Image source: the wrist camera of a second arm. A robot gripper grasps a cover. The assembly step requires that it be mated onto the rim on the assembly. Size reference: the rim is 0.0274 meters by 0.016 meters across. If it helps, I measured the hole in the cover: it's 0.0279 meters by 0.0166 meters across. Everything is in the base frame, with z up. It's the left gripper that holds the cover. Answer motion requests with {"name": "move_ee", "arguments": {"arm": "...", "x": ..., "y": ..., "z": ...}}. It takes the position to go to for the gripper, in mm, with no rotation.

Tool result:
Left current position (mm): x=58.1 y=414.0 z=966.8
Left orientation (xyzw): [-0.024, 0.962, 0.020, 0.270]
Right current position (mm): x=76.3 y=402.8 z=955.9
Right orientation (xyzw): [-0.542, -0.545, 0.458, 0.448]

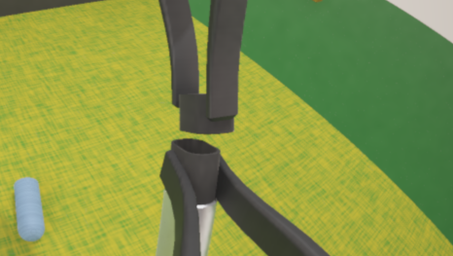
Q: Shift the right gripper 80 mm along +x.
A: {"name": "move_ee", "arguments": {"arm": "right", "x": 156.3, "y": 402.8, "z": 955.9}}
